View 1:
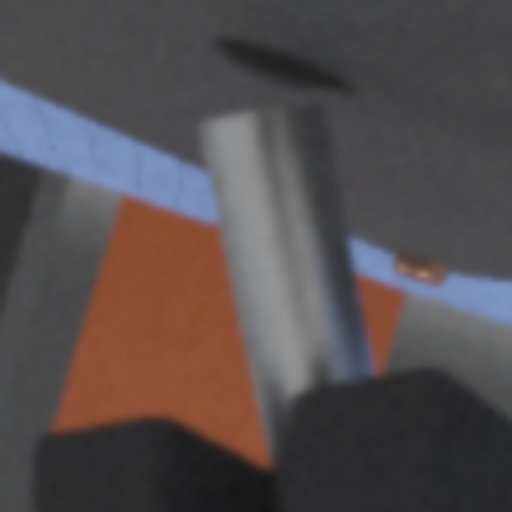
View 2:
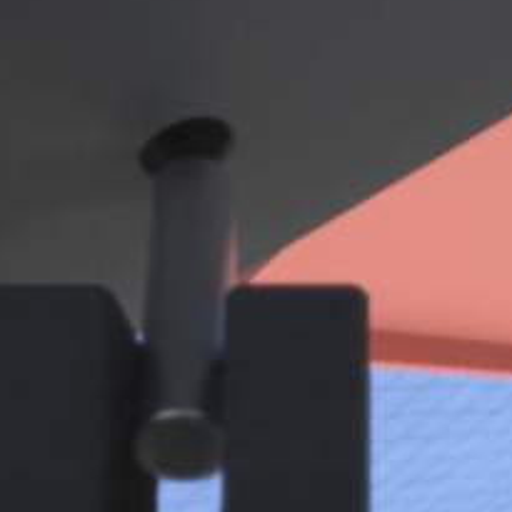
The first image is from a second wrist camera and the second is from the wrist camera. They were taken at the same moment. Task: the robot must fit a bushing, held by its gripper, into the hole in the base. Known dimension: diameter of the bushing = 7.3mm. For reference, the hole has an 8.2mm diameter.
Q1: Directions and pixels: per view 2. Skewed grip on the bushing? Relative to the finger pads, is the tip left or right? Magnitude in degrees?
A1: left, 3.3°
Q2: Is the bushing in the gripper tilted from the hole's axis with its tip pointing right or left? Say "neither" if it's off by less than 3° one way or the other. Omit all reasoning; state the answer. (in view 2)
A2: right
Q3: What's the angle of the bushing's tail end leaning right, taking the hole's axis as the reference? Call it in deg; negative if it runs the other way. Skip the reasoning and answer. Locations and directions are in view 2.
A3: -14.4
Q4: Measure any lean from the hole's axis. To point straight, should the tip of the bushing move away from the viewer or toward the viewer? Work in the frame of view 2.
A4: toward
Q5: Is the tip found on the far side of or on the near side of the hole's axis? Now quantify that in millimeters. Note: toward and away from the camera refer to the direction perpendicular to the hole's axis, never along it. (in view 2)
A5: far side, 1.6 mm
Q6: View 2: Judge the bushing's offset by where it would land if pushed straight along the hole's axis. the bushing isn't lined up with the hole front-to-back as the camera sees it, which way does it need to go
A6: forward, toward the camera
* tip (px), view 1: (260, 113)
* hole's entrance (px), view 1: (284, 70)
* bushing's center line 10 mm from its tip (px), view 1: (296, 287)
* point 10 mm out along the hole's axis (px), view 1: (235, 235)
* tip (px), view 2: (195, 192)
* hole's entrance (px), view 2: (186, 151)
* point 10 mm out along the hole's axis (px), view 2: (226, 245)
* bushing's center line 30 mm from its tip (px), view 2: (184, 431)
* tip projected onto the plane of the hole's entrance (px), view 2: (183, 164)
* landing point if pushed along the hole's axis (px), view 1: (276, 61)
